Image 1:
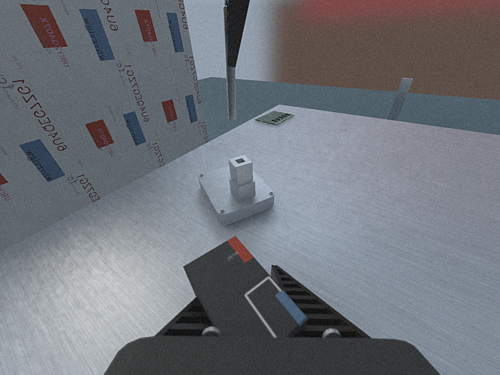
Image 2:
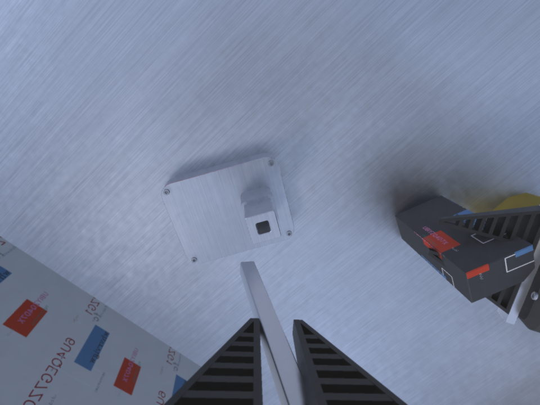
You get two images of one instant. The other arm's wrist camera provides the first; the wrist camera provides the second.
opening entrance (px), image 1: x=240, y=160
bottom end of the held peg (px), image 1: x=232, y=118
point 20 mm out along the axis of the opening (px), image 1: x=238, y=143
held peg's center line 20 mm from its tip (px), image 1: x=231, y=97
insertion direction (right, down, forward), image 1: [0.04, 0.80, 0.60]
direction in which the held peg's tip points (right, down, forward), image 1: [-0.03, 0.71, 0.70]
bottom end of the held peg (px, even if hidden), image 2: x=247, y=267
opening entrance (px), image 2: x=263, y=227
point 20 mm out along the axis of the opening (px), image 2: x=266, y=242
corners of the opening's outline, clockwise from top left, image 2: x=255, y=223, x=268, y=220, x=271, y=231, x=258, y=235
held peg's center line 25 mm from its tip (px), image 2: x=257, y=295
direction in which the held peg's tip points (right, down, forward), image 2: [-0.26, -0.31, 0.92]
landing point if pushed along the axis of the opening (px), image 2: x=244, y=232
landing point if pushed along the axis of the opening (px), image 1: x=235, y=155
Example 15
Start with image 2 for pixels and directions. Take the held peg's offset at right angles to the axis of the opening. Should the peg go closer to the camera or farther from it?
Closer
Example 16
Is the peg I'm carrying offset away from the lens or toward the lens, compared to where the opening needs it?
It's offset away from the lens.
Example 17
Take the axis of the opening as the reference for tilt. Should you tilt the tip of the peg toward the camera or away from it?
toward
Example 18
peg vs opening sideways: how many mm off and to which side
12.5 mm, left
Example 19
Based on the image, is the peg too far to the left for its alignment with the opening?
Yes
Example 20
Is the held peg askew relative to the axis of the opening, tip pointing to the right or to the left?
left
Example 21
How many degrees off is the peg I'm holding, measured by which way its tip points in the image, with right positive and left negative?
-9°
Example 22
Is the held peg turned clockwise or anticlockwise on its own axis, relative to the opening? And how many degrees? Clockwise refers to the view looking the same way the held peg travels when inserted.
clockwise, 18°
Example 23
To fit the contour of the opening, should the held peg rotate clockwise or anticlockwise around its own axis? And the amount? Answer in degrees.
anticlockwise, 18°
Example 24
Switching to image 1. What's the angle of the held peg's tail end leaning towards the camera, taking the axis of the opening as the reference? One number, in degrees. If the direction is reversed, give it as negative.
8
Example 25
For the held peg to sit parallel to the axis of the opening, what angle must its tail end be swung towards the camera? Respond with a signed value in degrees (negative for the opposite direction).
-8
